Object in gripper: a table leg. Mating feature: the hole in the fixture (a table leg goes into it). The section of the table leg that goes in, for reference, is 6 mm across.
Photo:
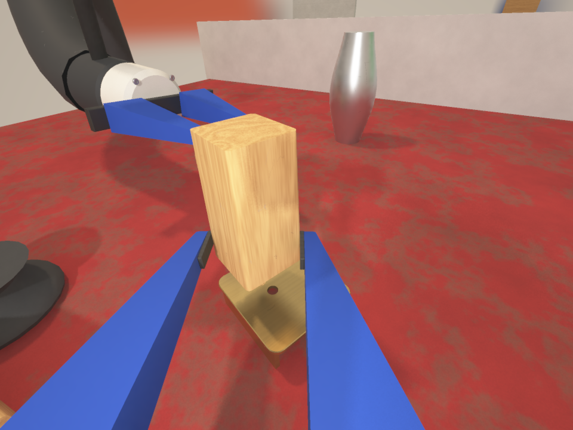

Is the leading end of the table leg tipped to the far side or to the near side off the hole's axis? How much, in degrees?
0°

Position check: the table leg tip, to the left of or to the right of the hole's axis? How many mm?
Left, 6 mm

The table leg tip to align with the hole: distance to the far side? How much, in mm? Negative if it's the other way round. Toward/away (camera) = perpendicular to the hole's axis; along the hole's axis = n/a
-1
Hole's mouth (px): [272, 290]
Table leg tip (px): [260, 281]
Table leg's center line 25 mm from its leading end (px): [257, 250]
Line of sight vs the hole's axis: 38°
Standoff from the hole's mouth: 7 mm
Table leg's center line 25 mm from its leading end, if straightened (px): [257, 250]
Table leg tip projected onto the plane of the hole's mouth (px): [261, 290]
